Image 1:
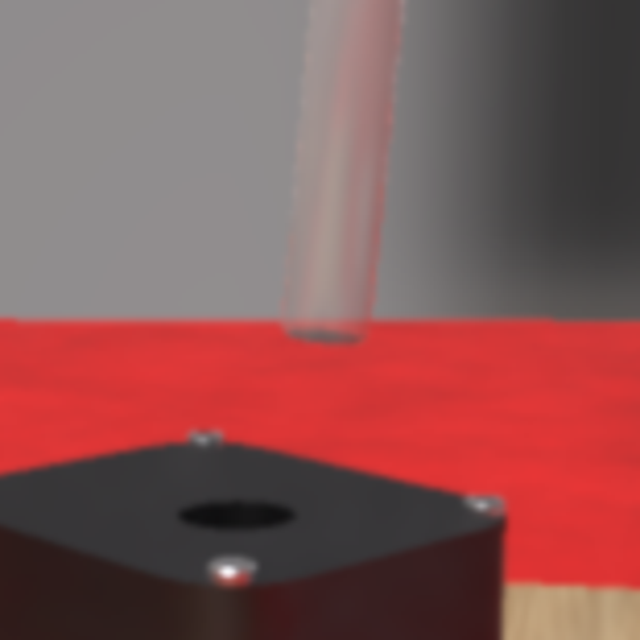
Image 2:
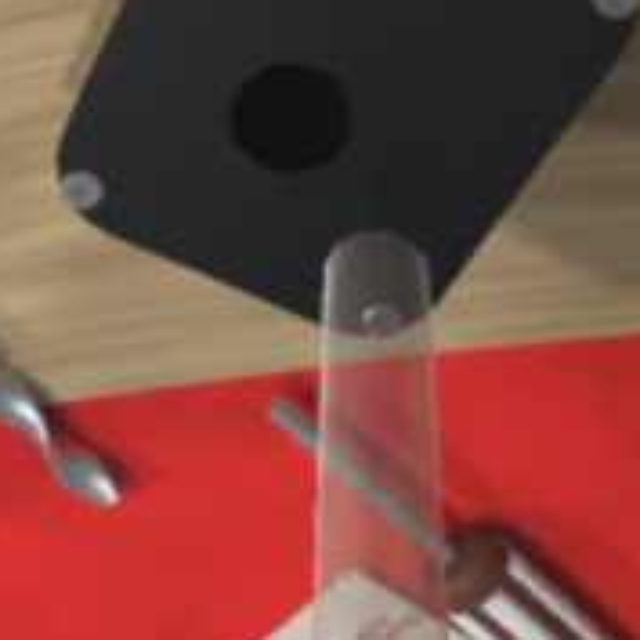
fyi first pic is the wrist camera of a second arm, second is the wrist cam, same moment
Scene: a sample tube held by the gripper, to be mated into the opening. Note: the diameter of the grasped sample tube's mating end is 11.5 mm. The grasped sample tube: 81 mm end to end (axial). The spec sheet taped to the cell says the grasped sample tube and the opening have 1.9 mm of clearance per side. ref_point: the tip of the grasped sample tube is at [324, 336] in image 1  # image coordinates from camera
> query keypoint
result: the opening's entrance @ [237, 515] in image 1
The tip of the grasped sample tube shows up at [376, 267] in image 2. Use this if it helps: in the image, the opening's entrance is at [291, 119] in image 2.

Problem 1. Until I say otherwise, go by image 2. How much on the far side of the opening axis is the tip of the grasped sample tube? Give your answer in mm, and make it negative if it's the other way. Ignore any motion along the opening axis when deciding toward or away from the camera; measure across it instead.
+8.2

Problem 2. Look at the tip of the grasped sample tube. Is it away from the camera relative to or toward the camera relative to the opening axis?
away

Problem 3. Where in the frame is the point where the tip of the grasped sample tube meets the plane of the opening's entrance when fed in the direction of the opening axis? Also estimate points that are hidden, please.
[373, 178]

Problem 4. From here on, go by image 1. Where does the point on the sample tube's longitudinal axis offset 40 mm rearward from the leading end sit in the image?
[355, 24]

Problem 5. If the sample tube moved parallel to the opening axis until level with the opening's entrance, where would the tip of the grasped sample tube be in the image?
[323, 501]

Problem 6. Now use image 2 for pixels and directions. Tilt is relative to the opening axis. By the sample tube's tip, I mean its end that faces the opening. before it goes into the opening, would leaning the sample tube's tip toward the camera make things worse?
yes

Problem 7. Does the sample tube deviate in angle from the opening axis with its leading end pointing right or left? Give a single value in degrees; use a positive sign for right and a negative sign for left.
0

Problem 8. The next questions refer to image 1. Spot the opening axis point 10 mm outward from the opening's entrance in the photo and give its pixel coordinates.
[237, 439]

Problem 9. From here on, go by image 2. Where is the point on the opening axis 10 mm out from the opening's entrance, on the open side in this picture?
[287, 154]

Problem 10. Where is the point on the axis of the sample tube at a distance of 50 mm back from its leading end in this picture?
[380, 617]

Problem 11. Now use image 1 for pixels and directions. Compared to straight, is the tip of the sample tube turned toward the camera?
No

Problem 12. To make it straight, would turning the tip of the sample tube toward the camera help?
Yes

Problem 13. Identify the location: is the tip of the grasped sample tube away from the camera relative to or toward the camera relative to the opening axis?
away

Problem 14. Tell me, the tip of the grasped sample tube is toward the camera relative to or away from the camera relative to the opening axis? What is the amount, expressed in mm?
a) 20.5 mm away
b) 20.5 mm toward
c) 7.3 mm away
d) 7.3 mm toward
c
